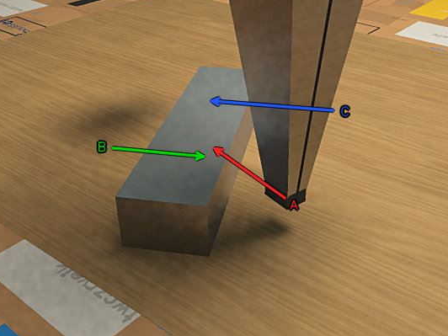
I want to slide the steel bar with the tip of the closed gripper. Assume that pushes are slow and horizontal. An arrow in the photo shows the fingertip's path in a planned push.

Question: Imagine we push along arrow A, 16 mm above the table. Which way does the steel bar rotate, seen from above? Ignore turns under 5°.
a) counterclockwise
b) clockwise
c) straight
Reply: b
